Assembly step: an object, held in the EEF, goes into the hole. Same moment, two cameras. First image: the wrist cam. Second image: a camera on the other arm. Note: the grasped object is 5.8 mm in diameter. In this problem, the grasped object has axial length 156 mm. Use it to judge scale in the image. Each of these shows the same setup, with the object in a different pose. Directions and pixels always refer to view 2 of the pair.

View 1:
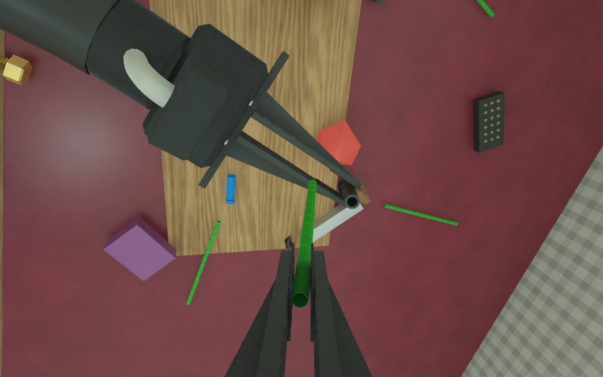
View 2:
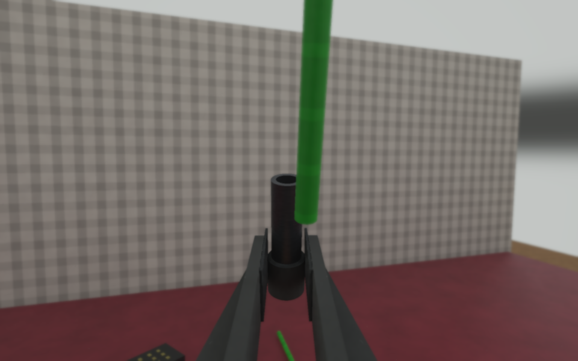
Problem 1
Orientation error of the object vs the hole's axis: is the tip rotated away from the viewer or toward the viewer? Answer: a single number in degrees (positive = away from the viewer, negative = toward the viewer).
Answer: 2

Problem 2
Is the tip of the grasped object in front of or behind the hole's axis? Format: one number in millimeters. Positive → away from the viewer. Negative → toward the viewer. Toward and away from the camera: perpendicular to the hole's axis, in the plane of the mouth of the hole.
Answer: -33

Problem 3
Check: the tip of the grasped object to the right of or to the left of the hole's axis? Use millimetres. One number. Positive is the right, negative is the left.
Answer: 6

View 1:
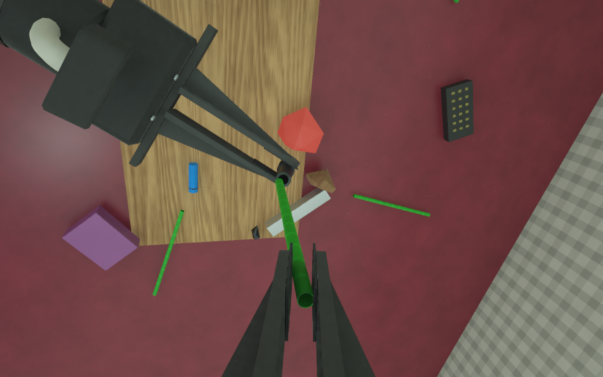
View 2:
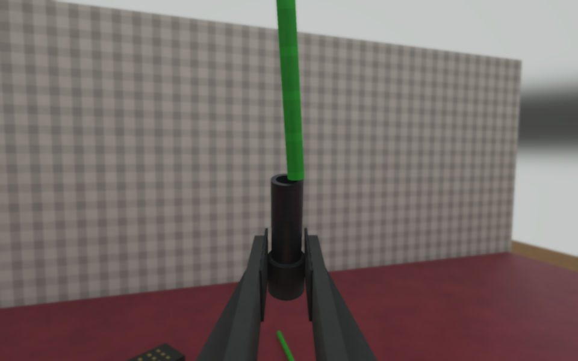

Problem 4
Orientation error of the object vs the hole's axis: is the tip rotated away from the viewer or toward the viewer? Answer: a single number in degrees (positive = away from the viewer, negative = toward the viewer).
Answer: -6

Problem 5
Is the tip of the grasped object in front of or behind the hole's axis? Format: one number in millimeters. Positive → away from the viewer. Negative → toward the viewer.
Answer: -1

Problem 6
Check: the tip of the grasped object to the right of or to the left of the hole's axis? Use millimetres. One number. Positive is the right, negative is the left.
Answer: 3
